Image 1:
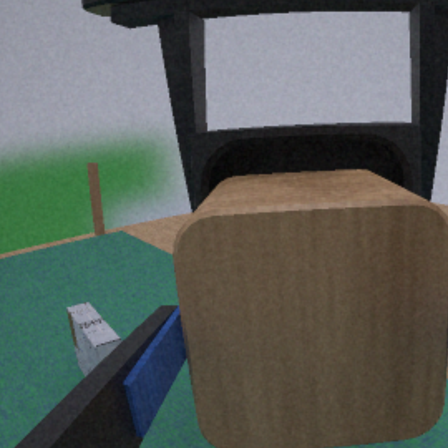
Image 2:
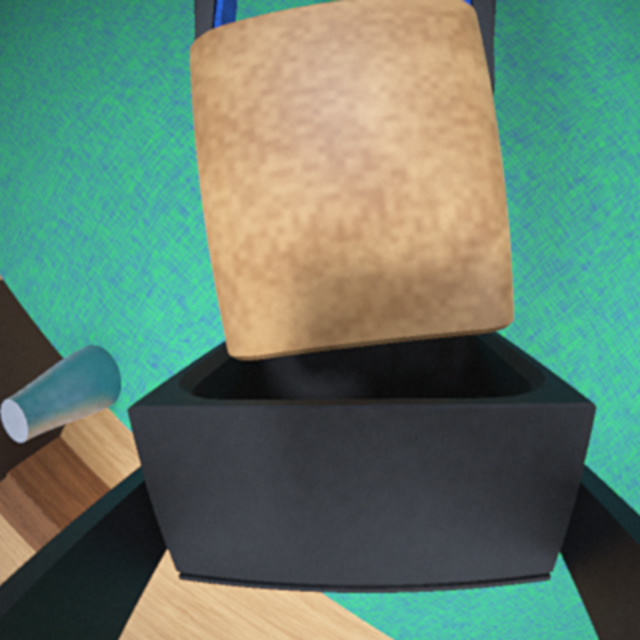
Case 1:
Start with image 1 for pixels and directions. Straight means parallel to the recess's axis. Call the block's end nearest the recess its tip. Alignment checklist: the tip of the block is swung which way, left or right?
left
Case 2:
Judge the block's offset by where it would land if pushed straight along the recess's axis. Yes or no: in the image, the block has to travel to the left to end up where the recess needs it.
No
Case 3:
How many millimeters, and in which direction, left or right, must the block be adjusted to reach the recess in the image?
1 mm, right
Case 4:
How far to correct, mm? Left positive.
-1 mm
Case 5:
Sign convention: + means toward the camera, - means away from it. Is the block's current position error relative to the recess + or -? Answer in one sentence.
The error is -.
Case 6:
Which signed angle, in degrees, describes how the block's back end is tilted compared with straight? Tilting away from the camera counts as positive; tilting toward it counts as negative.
-2°
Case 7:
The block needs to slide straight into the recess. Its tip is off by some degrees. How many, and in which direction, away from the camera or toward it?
2 degrees, away from the camera.
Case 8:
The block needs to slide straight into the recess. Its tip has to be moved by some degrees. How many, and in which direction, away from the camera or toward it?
2 degrees, toward the camera.
